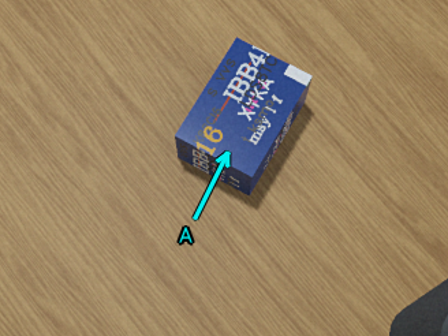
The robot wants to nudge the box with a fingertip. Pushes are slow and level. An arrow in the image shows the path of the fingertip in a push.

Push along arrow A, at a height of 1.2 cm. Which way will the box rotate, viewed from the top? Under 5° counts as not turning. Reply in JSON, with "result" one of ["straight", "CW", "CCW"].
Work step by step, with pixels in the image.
The push goes from (195, 218) to (227, 153).
In the image, it goes mostly up.
The center of mass is at (243, 118).
The push's line passes through the center of mass.
Pushing up, through the center of mass, slides it with almost no turn.
Answer: {"result": "straight"}
